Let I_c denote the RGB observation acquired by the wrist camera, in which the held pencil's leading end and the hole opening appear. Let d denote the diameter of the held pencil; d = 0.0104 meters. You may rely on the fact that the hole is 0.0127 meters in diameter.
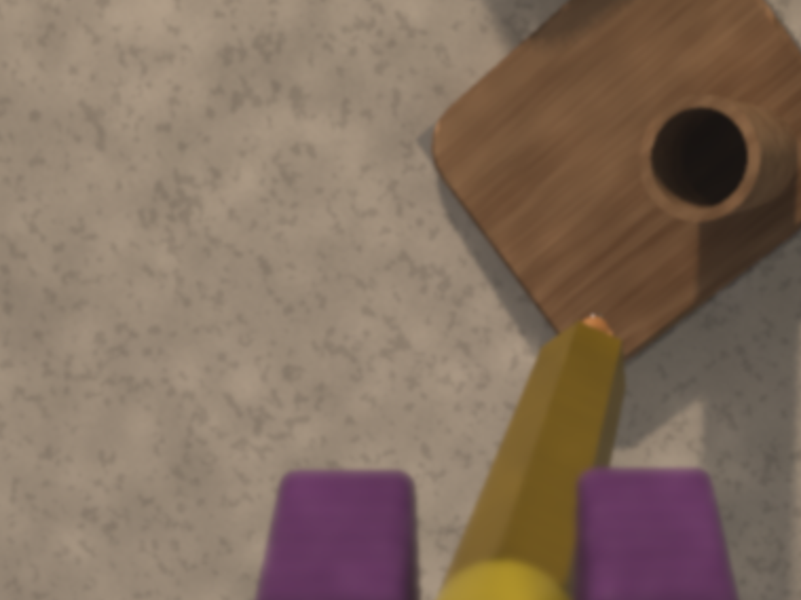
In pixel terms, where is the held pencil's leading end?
(598, 317)

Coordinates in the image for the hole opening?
(698, 158)

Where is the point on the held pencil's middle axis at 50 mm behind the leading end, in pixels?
(560, 442)

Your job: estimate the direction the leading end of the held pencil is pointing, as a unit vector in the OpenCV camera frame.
[0.11, -0.42, 0.90]

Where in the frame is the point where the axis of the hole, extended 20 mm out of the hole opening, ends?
(672, 159)

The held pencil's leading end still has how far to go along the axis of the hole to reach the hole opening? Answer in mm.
Hard to tell from nearly end-on: about 0 to 19 mm. A look from the side would settle it.

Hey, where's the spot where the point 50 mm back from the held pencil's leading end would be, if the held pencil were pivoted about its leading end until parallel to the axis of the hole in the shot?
(485, 372)

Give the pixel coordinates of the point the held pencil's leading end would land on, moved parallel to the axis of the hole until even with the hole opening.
(622, 306)

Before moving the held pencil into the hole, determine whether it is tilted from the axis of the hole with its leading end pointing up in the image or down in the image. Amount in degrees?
up, 7°

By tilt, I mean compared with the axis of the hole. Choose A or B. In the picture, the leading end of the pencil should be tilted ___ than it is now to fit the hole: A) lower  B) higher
A

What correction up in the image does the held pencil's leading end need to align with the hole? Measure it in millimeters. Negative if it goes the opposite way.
18.9
